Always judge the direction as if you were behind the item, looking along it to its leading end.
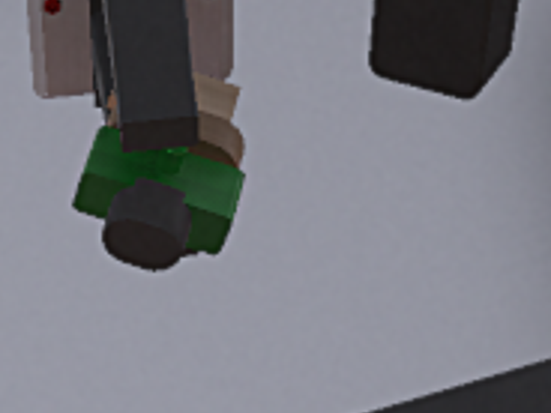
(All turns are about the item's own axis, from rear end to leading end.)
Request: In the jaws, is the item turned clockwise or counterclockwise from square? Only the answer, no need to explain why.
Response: Counterclockwise

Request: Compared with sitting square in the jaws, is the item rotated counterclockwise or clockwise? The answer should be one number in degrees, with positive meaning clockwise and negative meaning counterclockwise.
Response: -17
